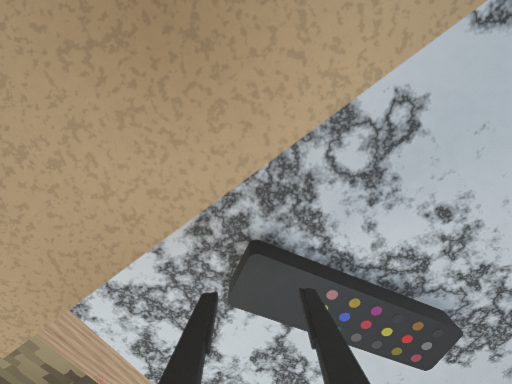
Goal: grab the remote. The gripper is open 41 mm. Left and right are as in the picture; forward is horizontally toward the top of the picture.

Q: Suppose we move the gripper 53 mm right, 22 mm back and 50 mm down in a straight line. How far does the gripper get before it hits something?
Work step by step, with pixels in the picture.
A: Path of the gripper's tip: [258, 293] to [329, 269]
Height above the table: 36 mm to -14 mm
After 31 mm, a finger hits the remote at [328, 283].
Answer: About 31 mm
